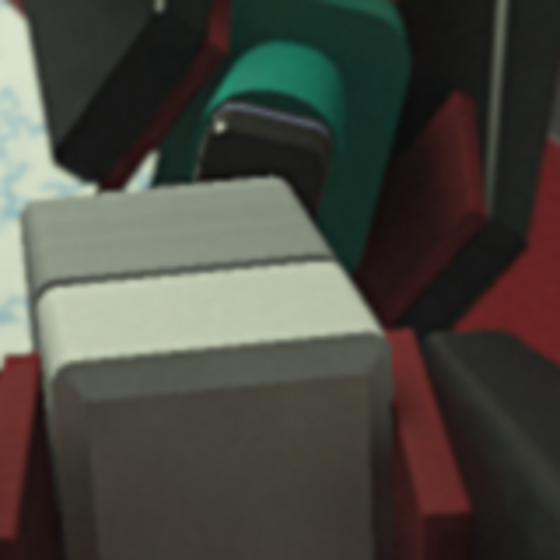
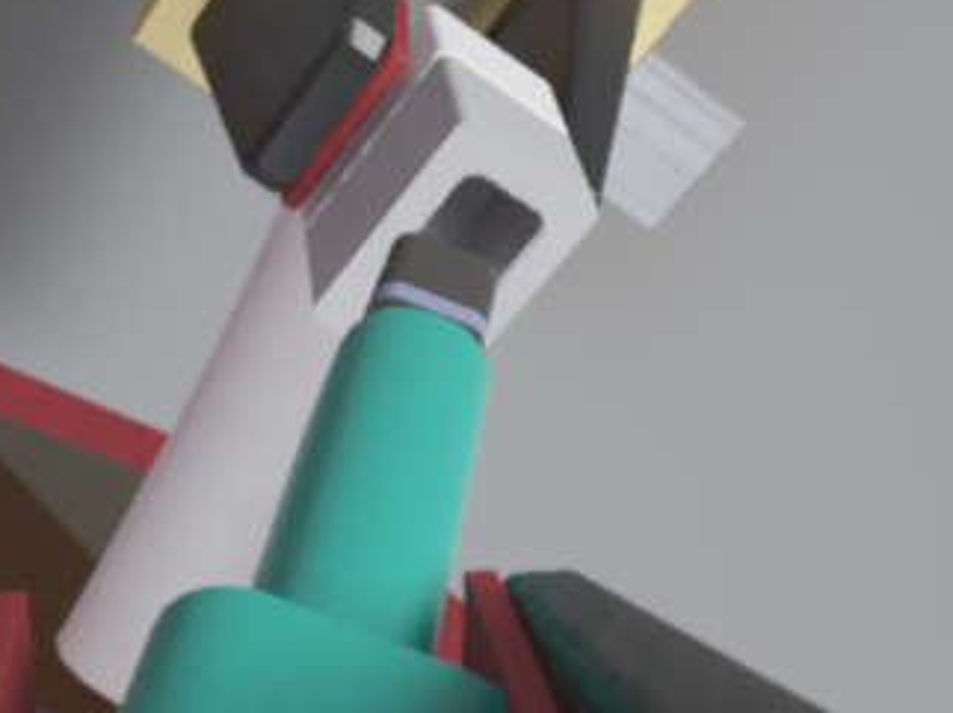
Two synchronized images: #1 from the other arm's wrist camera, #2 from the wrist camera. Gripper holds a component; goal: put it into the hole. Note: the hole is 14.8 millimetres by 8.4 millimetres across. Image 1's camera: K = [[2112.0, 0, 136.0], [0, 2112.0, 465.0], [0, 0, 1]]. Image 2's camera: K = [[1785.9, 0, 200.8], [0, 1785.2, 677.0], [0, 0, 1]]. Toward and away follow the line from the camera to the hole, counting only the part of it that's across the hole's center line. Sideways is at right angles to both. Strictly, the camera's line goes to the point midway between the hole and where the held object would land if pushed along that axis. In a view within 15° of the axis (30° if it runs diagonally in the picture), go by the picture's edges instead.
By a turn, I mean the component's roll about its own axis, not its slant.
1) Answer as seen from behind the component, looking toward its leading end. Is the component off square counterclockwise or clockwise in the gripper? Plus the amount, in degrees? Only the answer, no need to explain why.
Clockwise, 20 deg
